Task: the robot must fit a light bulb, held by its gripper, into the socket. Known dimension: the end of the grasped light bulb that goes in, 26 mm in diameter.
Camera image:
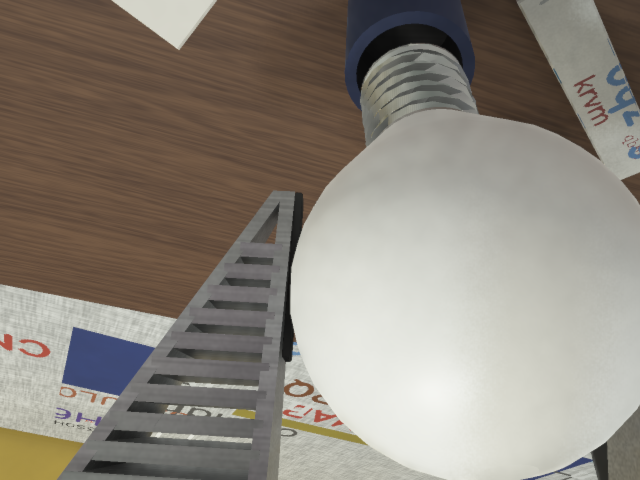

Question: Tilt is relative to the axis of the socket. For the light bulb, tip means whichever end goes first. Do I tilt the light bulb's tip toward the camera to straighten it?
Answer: No.
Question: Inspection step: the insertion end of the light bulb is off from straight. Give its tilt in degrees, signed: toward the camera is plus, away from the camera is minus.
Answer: 2°
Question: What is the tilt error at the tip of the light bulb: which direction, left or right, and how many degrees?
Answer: Left, 5°
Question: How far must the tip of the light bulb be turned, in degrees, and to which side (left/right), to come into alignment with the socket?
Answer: 5 degrees, right
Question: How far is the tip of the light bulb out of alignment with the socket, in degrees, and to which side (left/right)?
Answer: 5 degrees, left
